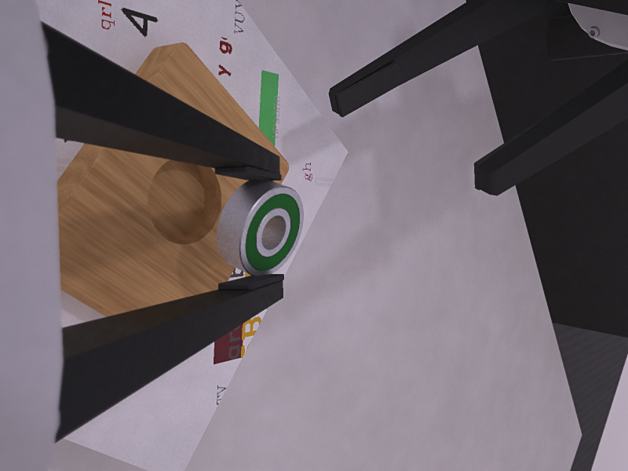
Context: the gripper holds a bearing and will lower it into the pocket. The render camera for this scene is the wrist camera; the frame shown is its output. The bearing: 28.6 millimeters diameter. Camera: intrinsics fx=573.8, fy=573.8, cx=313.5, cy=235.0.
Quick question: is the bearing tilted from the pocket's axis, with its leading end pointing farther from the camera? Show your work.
Leading end at (251, 223)
10 mm back along its center line: (275, 233)
If it were straight, that would be at (274, 226)
The difference has a component of 2.9 px farther from the camera
At about 2.38 px/mm, that's 2.9 / 2.38 = 1.2 mm
Its tail end leans asin(1.2 / 10) = 7° that way, so its leading end points closer to the camera
Answer: No
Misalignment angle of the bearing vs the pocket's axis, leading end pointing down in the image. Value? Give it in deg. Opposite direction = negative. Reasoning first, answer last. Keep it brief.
Leading end at (251, 223)
10 mm back along its center line: (275, 233)
If it were straight, that would be at (274, 226)
The difference has a component of 7.2 px down in the image
At about 3.38 px/mm, that's 7.2 / 3.38 = 2.1 mm
Its tail end leans asin(2.1 / 10) = 12° that way, so its leading end points up in the image
Answer: -12
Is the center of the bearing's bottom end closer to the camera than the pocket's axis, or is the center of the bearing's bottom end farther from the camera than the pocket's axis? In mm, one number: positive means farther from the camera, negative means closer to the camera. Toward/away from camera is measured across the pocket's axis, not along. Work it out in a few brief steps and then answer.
Leading end at (251, 223), pocket at (186, 200)
Gap along the axis ≈ 26.0 mm
Pushed straight in, it lands at (198, 215)
Its miss has a component of 13.3 px farther from the camera
Scale that way ≈ 2.45 px/mm
Offset = 13.3 / 2.45 = 5.4 mm
Answer: +5.4
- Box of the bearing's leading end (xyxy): [216, 177, 281, 266]
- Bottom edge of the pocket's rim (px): (181, 244)
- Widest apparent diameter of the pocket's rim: 89 px
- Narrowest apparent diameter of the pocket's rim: 73 px
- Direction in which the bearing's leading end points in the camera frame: [-0.78, -0.32, 0.53]
